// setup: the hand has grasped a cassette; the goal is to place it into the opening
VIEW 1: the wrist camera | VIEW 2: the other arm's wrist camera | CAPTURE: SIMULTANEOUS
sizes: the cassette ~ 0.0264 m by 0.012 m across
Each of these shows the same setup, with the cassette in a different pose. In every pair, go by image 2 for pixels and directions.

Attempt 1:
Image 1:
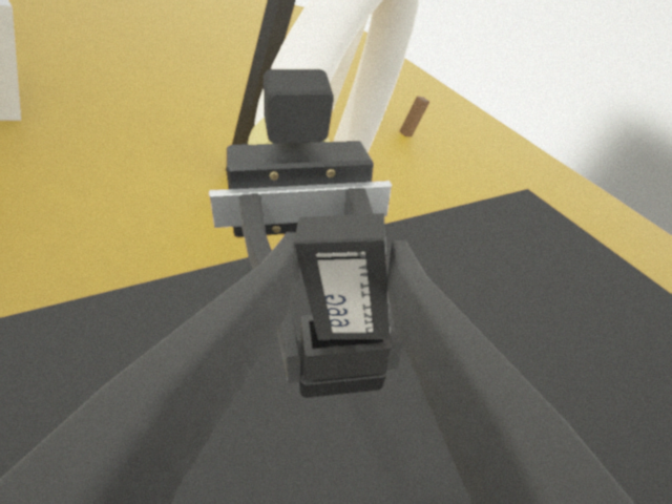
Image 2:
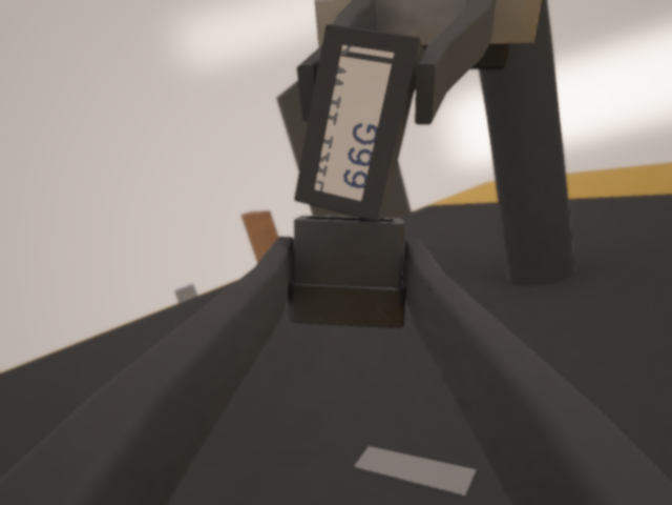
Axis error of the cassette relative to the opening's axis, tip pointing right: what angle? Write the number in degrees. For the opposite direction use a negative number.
-10
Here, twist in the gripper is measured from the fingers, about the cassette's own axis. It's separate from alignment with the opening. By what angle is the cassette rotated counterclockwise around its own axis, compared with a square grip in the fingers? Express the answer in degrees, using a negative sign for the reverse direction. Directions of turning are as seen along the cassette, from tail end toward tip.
0
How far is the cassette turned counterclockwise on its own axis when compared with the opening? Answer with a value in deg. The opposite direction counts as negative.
-12
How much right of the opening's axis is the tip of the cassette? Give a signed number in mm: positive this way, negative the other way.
-3
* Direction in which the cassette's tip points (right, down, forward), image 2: [-0.20, 0.95, 0.23]
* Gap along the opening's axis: 3 mm

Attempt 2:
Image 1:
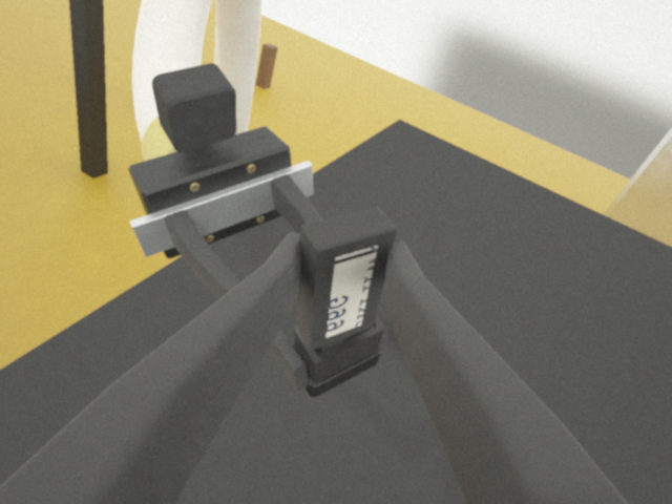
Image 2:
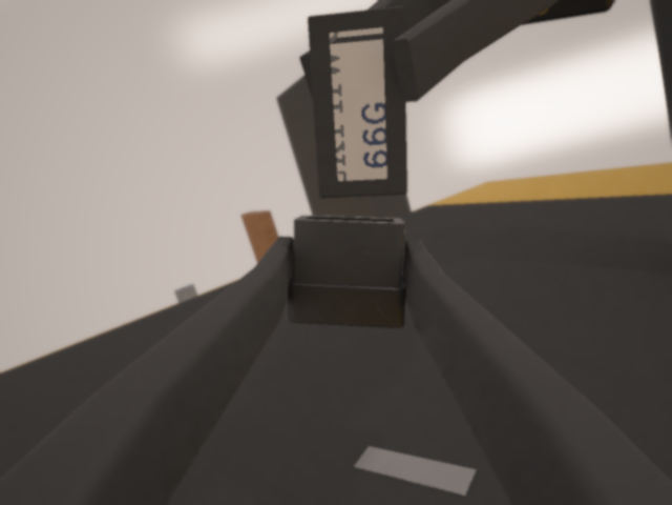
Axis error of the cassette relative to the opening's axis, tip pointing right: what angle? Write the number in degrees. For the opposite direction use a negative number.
5
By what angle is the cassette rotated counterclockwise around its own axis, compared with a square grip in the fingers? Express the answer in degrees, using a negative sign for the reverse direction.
31
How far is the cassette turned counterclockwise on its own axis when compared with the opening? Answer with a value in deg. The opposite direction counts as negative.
-4
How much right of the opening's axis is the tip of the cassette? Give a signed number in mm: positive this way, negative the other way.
4
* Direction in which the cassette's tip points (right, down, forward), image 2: [0.06, 0.97, 0.25]
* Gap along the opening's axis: 8 mm

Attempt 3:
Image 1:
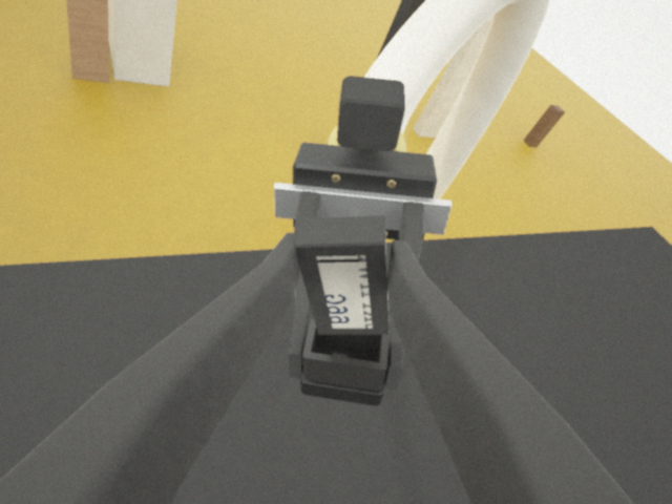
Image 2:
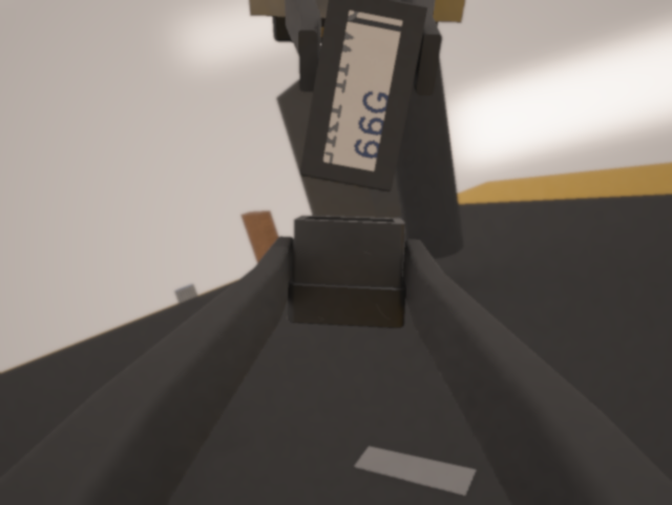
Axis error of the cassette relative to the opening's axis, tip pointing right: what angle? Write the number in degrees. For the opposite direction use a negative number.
-9
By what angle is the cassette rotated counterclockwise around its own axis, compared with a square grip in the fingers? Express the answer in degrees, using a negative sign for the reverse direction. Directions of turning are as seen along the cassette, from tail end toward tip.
0
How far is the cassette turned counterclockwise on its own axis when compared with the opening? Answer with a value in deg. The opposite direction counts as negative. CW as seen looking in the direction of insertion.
4
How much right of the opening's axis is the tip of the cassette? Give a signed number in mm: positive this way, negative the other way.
-2
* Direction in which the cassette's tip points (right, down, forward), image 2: [-0.18, 0.97, 0.15]
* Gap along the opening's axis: 11 mm

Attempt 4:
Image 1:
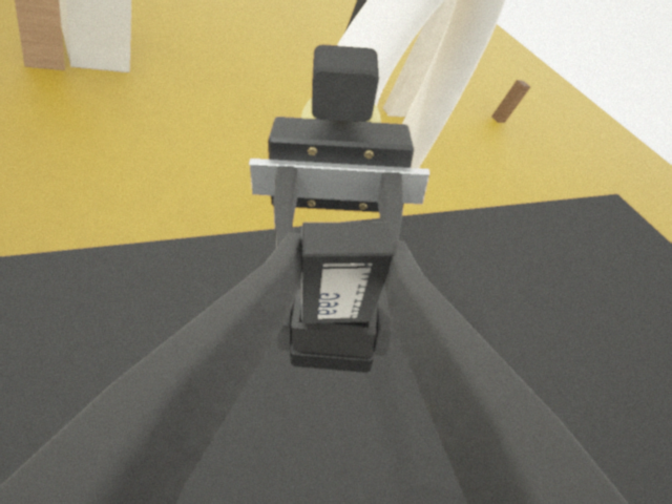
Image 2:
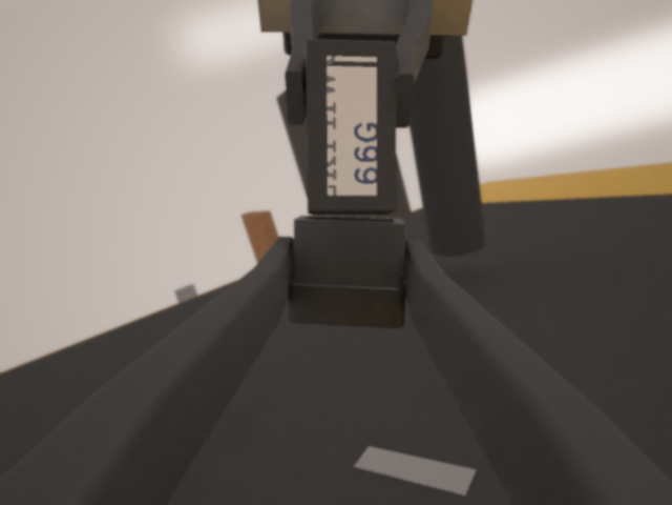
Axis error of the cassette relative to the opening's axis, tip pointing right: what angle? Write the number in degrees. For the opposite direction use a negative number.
2
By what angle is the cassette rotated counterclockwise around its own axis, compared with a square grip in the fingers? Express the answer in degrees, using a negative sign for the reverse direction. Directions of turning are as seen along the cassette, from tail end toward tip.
8
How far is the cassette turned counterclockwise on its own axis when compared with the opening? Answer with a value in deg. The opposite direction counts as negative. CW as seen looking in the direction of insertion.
8
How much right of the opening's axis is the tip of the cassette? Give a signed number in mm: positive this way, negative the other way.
0
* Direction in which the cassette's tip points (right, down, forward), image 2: [0.00, 1.00, 0.02]
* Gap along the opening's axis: 2 mm

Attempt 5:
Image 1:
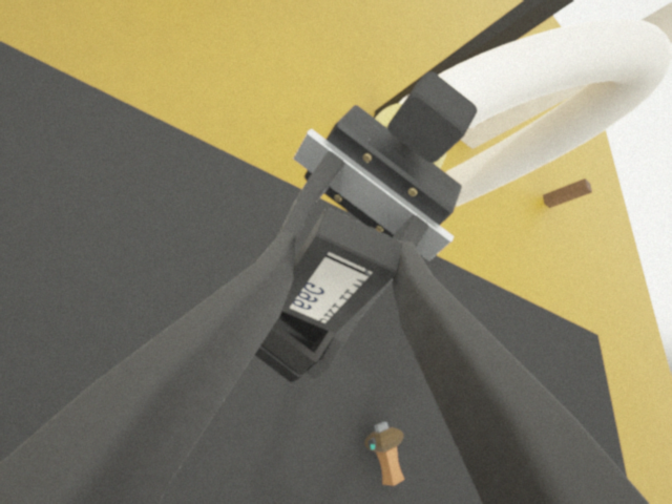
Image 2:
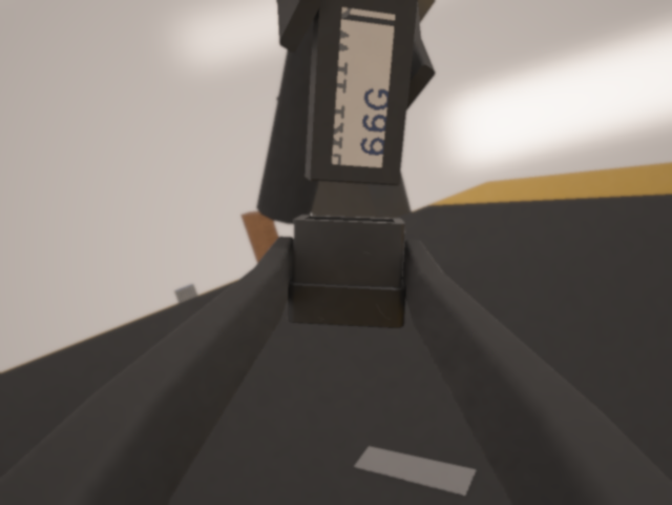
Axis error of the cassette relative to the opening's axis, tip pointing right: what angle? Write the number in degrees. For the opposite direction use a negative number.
-2
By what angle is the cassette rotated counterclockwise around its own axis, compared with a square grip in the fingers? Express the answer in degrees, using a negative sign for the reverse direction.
-11
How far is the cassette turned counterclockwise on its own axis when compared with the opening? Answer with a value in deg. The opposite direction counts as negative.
15
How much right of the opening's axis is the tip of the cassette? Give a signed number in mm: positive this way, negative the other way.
0
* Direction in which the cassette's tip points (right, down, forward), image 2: [-0.07, 0.98, 0.20]
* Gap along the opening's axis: 11 mm

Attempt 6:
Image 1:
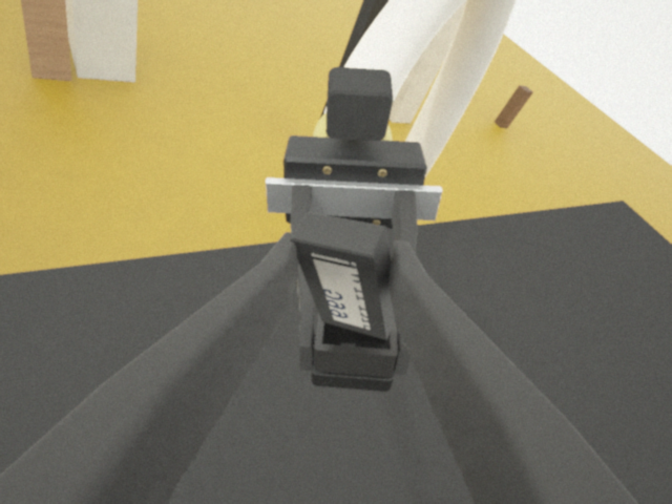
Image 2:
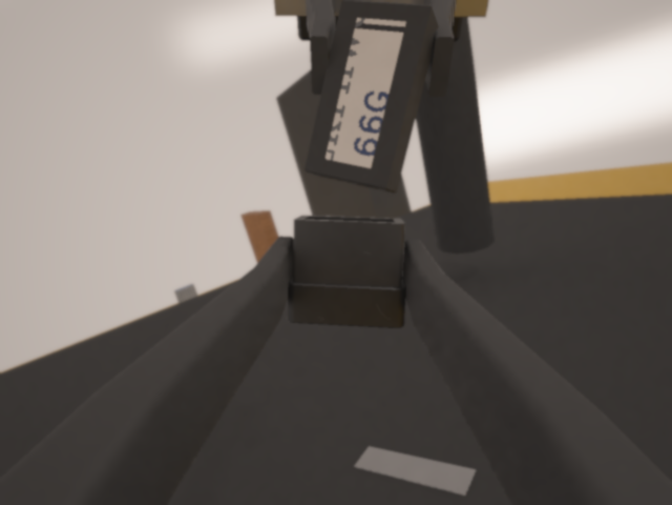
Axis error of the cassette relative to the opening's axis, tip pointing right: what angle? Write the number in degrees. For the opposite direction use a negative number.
-12
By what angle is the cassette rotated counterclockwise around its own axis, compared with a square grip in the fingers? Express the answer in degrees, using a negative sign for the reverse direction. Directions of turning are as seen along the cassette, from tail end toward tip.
-18
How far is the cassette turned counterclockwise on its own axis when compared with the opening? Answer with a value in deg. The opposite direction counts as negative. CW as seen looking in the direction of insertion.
-19
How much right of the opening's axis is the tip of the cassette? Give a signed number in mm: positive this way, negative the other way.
0
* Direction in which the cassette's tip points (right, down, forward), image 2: [-0.23, 0.96, 0.13]
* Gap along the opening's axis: 11 mm
